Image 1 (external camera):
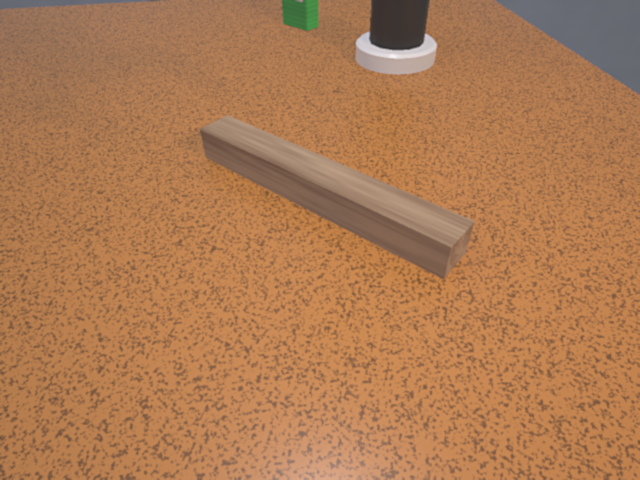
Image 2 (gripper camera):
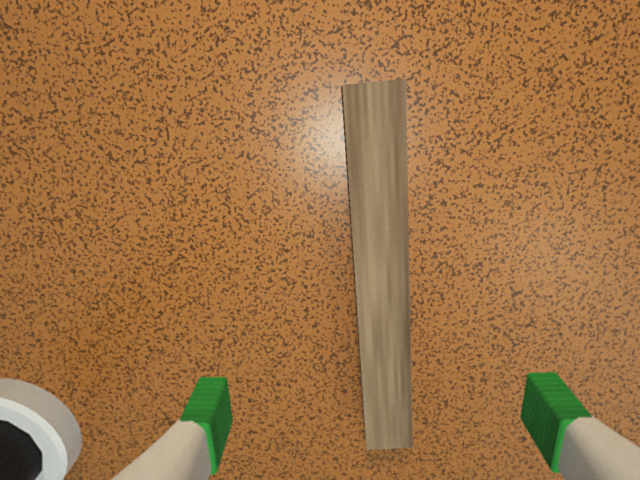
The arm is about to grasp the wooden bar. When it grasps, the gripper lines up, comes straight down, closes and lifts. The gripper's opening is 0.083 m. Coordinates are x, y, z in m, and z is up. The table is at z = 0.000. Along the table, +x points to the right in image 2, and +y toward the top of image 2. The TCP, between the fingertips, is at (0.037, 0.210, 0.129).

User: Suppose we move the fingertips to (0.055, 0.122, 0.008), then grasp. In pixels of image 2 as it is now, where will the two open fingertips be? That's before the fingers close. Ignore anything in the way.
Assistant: (313, 380) and (445, 379)

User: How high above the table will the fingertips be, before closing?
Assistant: 0.008 m

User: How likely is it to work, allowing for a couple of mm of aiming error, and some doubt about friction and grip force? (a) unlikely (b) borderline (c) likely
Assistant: c
